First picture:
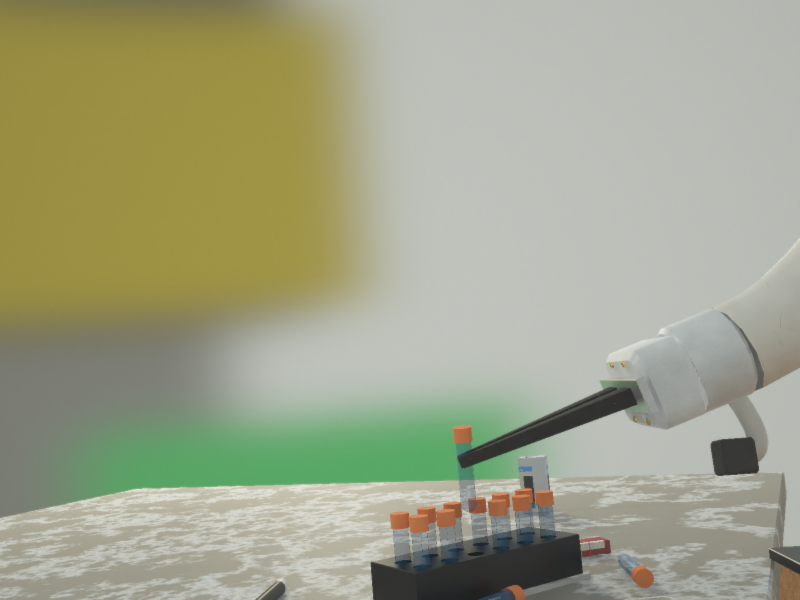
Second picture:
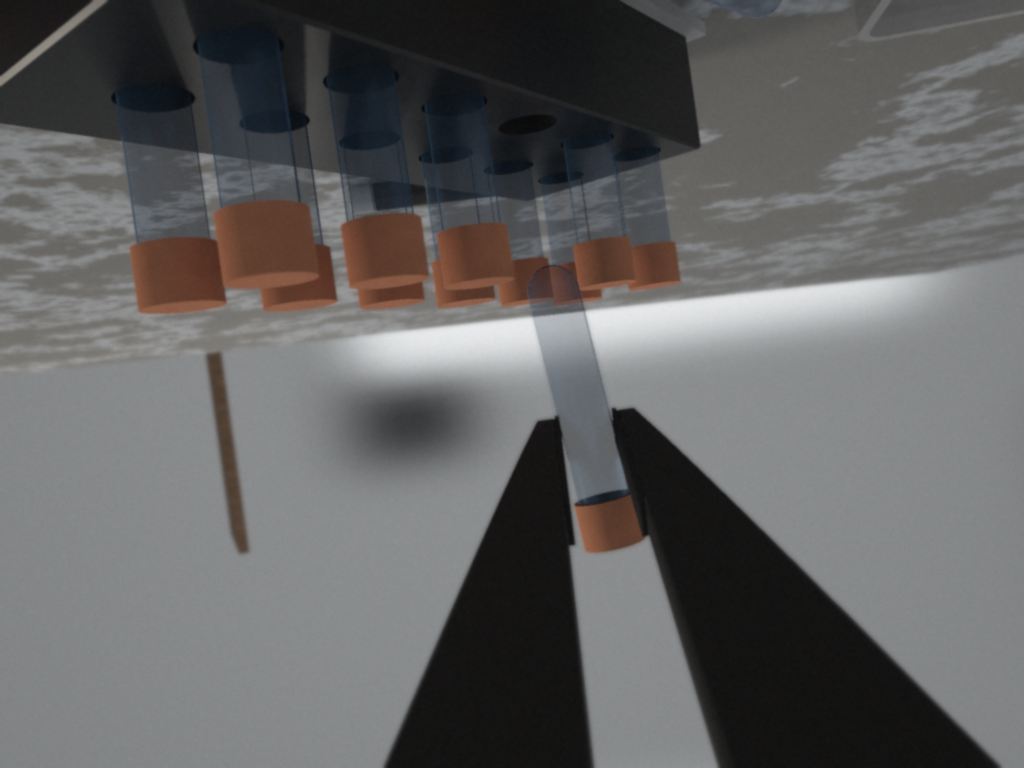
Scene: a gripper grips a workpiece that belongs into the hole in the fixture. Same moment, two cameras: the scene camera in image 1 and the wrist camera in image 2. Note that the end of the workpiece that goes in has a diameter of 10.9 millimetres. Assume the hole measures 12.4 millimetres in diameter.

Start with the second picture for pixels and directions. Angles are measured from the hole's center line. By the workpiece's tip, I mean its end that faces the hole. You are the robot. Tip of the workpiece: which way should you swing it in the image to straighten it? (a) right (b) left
a
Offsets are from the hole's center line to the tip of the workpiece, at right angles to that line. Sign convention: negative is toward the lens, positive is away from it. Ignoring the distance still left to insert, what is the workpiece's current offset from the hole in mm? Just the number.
2.0
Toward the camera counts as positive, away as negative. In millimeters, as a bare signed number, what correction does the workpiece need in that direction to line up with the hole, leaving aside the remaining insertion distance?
2.0
